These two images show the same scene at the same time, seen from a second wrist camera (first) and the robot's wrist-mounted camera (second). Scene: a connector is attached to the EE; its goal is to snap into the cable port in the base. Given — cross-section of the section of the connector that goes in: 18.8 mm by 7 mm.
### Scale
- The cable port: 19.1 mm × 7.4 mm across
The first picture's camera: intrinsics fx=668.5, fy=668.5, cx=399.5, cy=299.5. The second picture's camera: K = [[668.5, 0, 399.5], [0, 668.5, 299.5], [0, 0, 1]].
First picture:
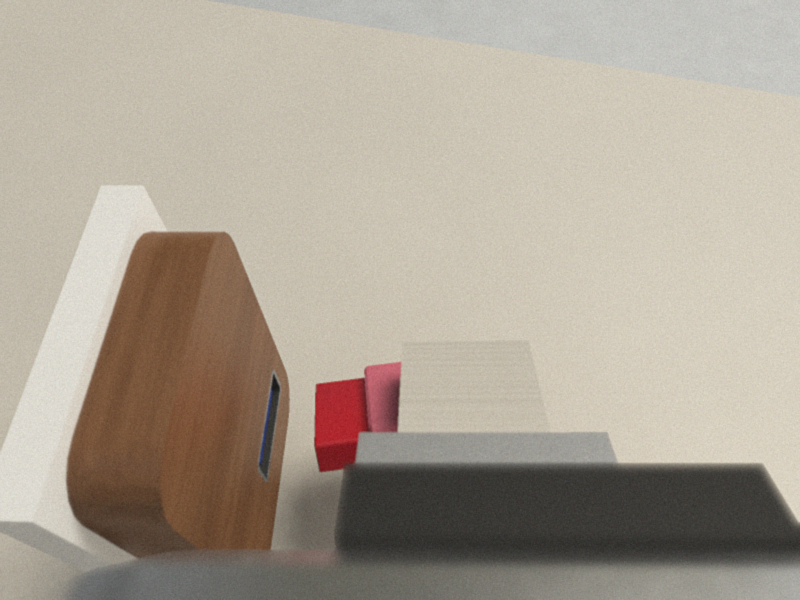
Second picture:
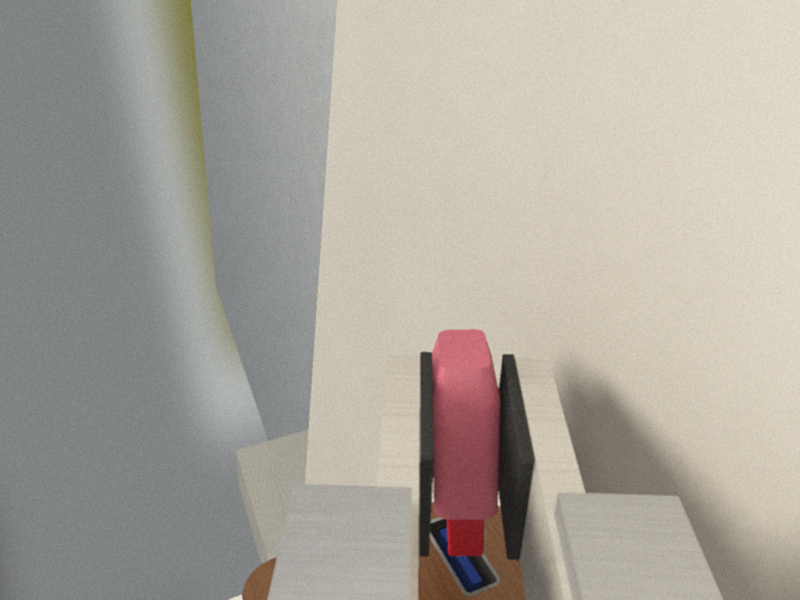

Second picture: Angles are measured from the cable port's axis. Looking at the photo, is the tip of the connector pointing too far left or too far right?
It's pointing too far right.
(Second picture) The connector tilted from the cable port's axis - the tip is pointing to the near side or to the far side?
near side
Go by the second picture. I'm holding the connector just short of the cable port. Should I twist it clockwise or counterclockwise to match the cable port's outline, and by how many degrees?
Counterclockwise, 26.6 degrees.
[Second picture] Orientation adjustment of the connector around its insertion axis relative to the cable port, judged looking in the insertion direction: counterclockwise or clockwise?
counterclockwise
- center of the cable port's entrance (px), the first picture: (270, 424)
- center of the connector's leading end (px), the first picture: (317, 426)
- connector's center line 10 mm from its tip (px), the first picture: (368, 419)
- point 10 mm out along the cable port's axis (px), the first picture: (321, 425)
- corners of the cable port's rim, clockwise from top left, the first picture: (273, 371), (280, 388), (266, 479), (258, 466)
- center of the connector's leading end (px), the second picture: (463, 523)
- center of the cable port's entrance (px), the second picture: (460, 552)
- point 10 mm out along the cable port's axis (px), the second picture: (463, 521)
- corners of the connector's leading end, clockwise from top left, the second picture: (445, 494), (477, 494), (483, 556), (448, 556)
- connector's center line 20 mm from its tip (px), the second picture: (463, 444)
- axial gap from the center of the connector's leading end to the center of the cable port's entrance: 9.2 mm
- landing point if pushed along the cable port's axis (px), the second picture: (460, 552)
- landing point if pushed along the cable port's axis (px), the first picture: (270, 425)
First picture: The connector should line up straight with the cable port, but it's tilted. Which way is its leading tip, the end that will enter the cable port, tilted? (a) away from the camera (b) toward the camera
b
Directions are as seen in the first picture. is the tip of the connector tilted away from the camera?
no
